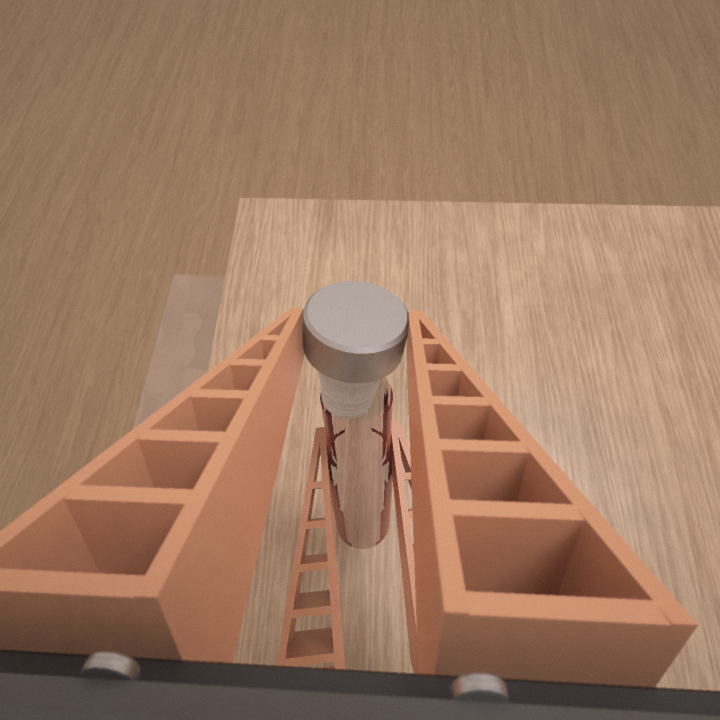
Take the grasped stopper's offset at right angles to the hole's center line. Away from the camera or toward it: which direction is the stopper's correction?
Away from the camera.

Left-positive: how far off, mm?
3.1 mm

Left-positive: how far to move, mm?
-3.1 mm

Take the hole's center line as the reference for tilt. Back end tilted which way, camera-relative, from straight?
Away from the camera.

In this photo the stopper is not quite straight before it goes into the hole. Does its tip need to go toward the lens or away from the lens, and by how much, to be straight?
Away from the lens, 4°

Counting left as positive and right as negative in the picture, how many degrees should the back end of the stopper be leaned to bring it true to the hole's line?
7°

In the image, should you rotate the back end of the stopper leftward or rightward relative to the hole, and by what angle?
Leftward, 7°
